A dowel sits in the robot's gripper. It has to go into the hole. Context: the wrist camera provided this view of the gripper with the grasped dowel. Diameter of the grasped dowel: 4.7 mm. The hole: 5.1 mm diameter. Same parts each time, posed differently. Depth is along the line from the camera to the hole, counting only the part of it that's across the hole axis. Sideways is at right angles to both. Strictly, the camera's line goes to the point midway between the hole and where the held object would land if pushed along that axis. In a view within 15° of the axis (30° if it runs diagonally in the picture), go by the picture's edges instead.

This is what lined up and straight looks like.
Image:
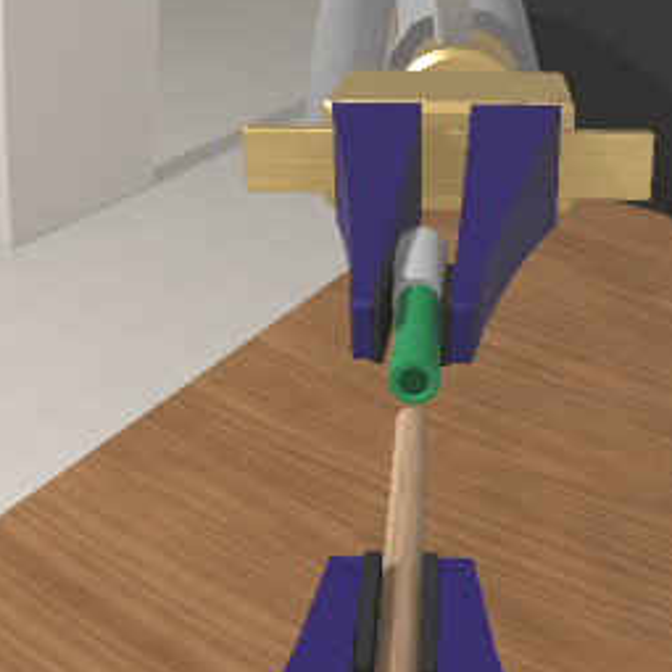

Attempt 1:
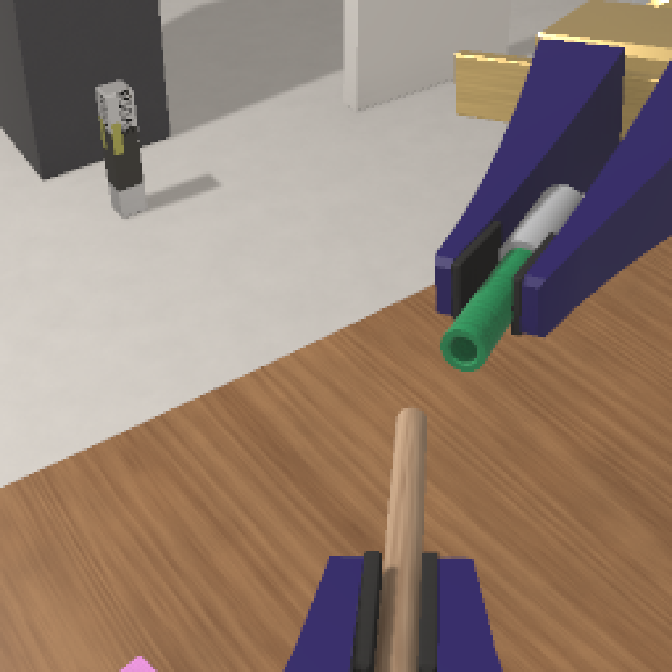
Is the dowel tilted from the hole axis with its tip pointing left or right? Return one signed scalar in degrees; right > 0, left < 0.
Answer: -16

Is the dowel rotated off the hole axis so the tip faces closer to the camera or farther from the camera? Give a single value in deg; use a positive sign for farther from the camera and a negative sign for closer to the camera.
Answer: 18

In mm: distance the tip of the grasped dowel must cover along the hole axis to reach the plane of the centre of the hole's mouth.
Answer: 20.7 mm

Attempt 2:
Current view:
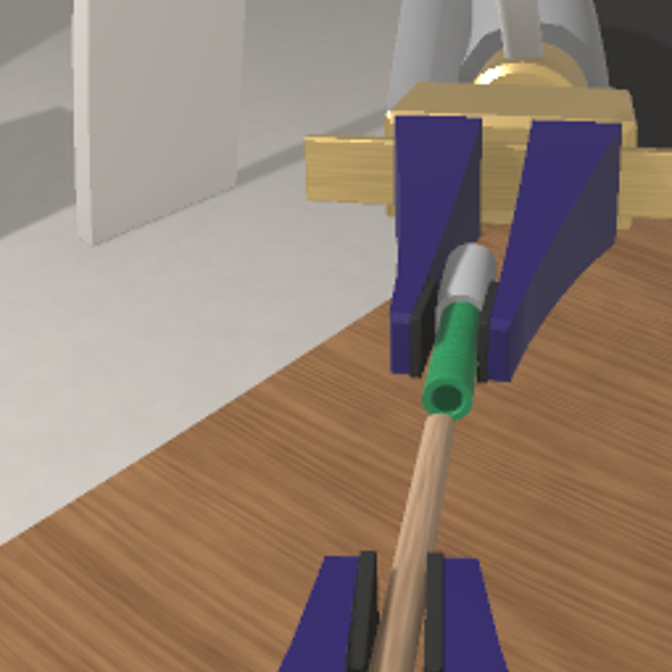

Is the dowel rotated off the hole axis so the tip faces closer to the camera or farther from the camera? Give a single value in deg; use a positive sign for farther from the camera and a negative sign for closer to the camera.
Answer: 1

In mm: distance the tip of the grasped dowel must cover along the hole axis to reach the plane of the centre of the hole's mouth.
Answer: 11.1 mm

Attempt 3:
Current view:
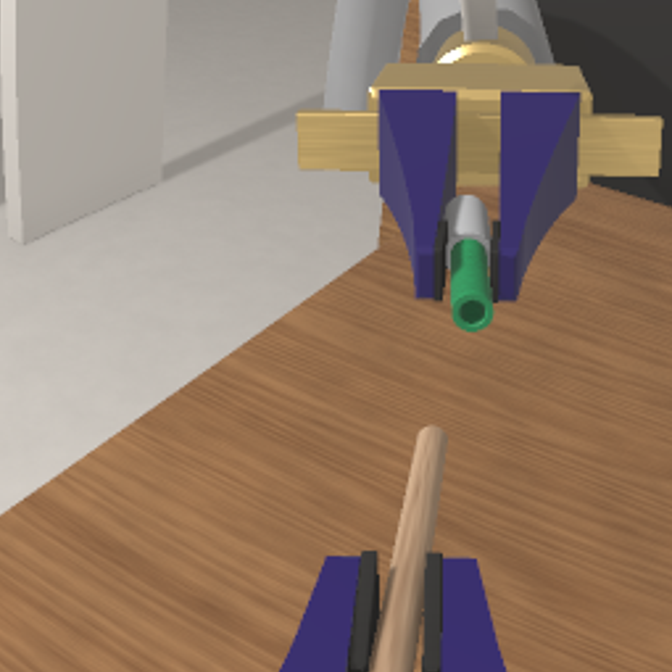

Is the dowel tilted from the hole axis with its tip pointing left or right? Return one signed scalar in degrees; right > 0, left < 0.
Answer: 4

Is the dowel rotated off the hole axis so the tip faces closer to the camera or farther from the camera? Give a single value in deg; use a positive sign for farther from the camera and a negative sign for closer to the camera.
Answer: 5

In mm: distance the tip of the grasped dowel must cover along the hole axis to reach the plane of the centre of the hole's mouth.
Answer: 47.0 mm

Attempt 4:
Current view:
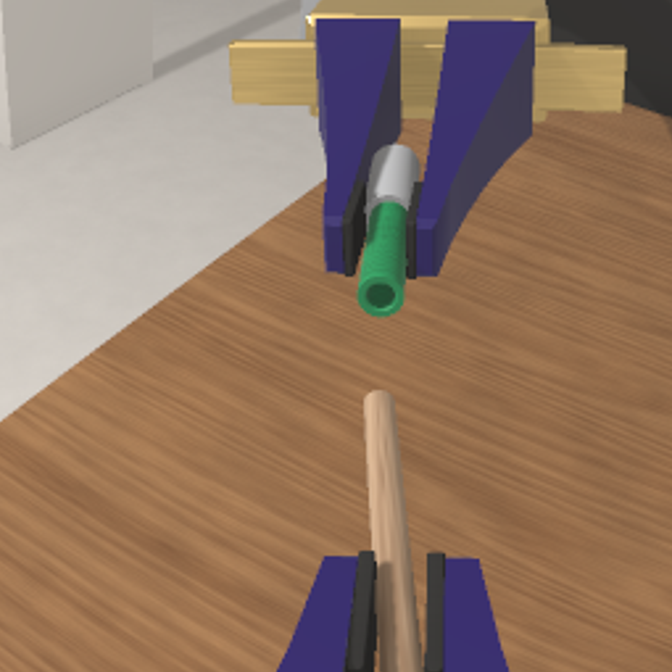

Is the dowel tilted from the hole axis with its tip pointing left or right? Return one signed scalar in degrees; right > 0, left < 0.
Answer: -6

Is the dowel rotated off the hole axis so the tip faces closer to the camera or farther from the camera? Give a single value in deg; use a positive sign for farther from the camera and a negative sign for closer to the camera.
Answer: 2

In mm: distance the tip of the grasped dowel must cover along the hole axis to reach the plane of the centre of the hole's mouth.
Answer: 29.7 mm

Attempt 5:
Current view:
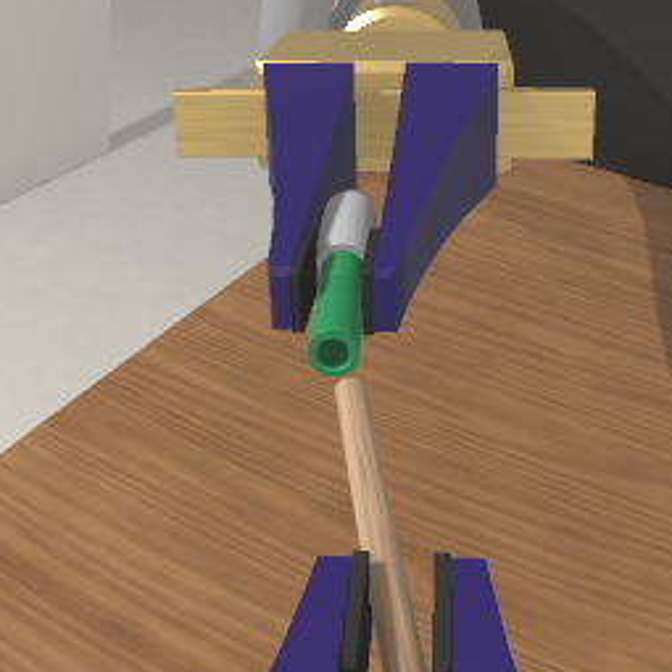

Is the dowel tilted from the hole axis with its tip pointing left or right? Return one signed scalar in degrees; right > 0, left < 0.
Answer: -9

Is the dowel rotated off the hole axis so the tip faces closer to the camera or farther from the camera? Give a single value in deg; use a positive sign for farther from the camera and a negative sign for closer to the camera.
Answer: -6

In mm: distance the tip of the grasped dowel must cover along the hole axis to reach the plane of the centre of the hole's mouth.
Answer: 8.6 mm

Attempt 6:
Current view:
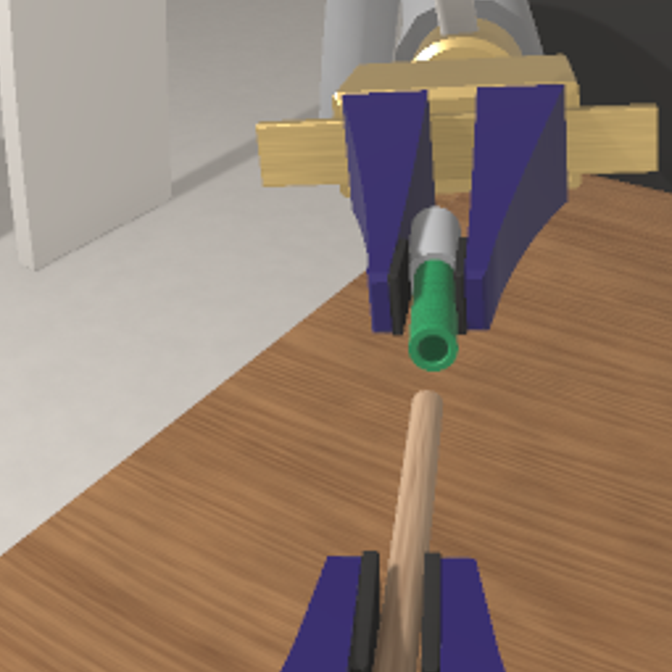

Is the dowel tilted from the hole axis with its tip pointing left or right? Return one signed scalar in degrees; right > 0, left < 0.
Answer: 3

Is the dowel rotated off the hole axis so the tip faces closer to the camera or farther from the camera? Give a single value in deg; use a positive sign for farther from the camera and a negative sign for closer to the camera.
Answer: -5

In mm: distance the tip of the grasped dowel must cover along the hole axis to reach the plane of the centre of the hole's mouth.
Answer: 19.6 mm

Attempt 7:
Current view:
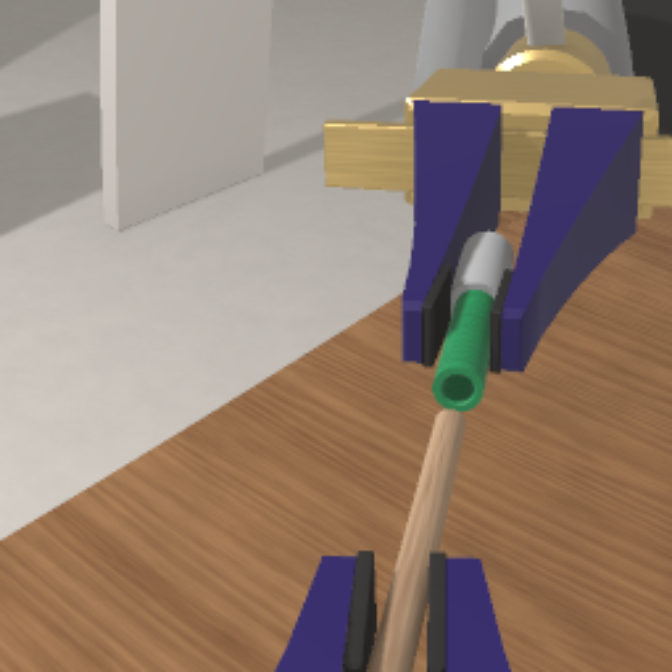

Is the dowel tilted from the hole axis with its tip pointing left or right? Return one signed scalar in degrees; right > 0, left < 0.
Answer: 0

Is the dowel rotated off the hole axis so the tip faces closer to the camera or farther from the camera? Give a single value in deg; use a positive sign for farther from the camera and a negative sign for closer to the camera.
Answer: 0

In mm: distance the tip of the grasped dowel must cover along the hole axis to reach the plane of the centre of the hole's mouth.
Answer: 10.2 mm
